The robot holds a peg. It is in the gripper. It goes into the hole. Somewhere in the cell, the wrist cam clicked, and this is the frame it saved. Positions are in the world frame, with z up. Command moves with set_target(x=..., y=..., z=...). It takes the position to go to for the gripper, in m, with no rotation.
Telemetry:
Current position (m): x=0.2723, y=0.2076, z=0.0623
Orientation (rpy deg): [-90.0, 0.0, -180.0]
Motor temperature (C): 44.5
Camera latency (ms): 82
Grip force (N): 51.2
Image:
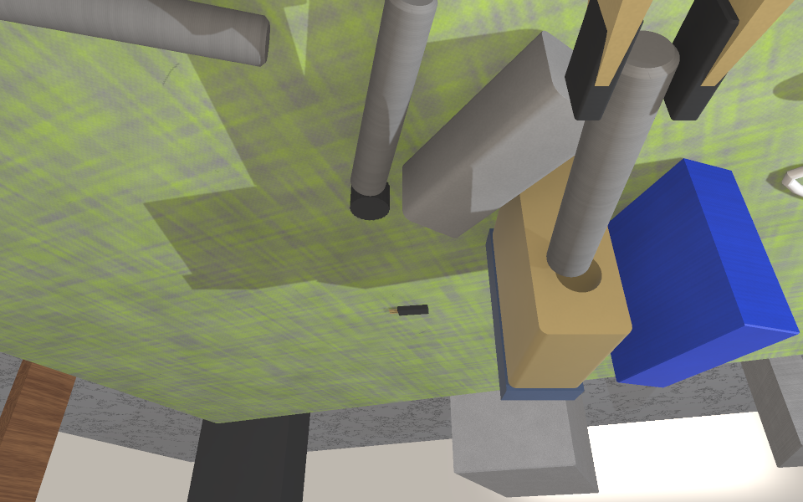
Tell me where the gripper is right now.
x=0.2723, y=0.2076, z=0.0623
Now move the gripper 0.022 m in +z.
set_target(x=0.2723, y=0.2076, z=0.0843)
